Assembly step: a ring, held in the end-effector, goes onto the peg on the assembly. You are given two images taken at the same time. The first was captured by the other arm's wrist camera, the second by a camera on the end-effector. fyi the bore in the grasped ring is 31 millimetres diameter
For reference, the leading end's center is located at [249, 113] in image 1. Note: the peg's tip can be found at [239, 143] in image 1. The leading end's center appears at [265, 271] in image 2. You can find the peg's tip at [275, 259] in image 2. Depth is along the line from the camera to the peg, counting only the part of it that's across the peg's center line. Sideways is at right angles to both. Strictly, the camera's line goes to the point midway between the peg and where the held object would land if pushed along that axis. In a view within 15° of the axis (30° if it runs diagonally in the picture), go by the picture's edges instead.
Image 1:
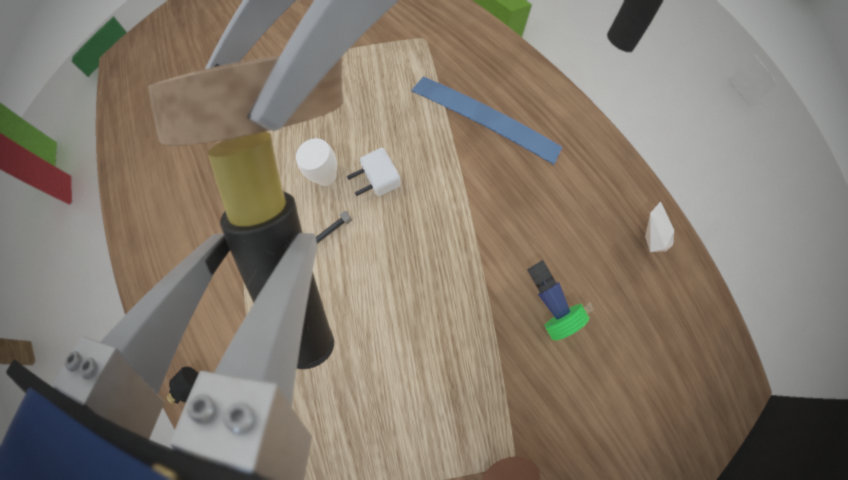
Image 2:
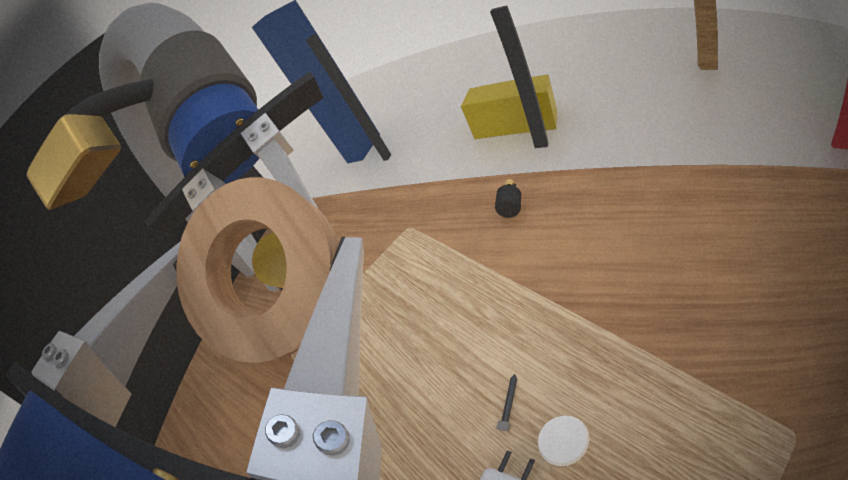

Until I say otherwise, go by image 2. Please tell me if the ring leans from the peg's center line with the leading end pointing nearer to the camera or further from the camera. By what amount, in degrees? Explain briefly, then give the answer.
Leading end at [265, 271]
10 mm back along its center line: [252, 269]
If it were straight, that would be at [252, 268]
The difference has a component of 0.4 px nearer to the camera
At about 2.54 px/mm, that's 0.4 / 2.54 = 0.2 mm
Its rear end leans asin(0.2 / 10) = 1° that way, so its leading end points further from the camera
Answer: 1 deg further
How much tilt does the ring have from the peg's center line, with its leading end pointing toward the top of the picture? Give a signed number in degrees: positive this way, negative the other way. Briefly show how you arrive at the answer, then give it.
Leading end at [265, 271]
10 mm back along its center line: [252, 269]
If it were straight, that would be at [252, 268]
The difference has a component of 1.6 px toward the bottom of the picture
At about 3.04 px/mm, that's 1.6 / 3.04 = 0.5 mm
Its rear end leans asin(0.5 / 10) = 3° that way, so its leading end points toward the top of the picture
Answer: 3
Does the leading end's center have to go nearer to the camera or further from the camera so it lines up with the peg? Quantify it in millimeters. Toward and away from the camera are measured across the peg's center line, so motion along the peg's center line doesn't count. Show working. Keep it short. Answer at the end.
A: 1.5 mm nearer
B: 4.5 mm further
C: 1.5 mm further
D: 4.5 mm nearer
Image 2: leading end at [265, 271], peg at [275, 259]
Image 1: leading end at [249, 113], peg at [239, 143]
Let g be the gap along the axis, d the offset away from image 2's camera, and s the offset downward in image 2
s ≈ 5.3 mm
In image 2 it looks 1.9 mm out along the axis: 0.45 g + 0.89 d - 0.04 s = 1.9
In image 1 it looks 8.0 mm out along the axis: 0.97 g - 0.26 d + 0.02 s = 8.0
Solving: g = 7.7 mm, d = -1.5 mm
Answer: C
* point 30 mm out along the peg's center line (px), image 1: [222, 47]
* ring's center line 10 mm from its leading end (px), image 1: [246, 82]
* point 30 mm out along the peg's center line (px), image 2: [233, 244]
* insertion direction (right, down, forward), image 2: [0.00, 0.19, 0.98]
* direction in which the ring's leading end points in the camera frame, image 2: [0.00, 0.14, 0.99]
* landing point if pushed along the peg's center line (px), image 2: [275, 273]
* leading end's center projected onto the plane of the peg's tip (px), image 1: [254, 137]
